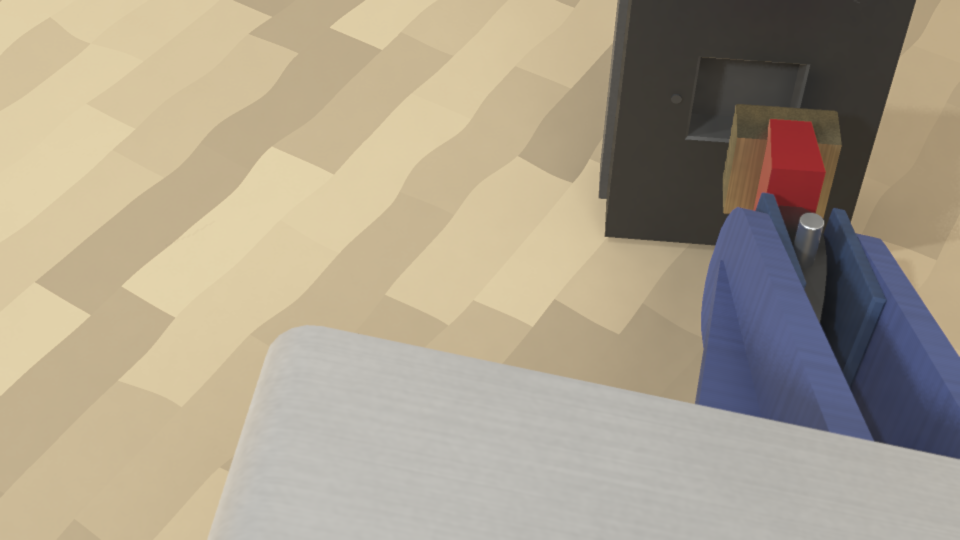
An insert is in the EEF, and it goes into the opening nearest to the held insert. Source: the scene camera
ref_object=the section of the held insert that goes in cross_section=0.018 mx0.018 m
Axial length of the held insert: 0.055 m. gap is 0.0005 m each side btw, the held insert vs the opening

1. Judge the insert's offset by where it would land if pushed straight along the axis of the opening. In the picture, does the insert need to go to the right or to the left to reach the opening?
It needs to go to the left.
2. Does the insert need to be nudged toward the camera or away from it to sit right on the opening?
Toward it
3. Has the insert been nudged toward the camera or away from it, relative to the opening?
Away from it
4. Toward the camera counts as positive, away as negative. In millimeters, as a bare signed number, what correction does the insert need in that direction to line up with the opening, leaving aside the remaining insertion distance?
4.6
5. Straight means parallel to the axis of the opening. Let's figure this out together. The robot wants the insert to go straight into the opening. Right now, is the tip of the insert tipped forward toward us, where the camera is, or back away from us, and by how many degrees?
Back away from us, 2 degrees.
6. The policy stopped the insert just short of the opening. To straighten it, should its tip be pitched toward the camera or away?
Its tip should be pitched toward the camera.
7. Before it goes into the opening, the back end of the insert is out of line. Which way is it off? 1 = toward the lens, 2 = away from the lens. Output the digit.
1
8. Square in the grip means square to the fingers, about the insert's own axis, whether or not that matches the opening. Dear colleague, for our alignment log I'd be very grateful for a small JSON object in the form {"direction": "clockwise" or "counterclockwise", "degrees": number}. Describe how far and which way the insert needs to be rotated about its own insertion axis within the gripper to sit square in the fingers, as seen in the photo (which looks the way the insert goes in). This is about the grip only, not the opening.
{"direction": "clockwise", "degrees": 11}
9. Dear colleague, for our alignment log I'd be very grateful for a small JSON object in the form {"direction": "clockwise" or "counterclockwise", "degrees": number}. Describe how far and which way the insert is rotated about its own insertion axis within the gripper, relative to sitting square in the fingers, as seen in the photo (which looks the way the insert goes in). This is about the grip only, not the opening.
{"direction": "counterclockwise", "degrees": 11}
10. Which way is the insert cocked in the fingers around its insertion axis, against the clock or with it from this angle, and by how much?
Against the clock, 11°
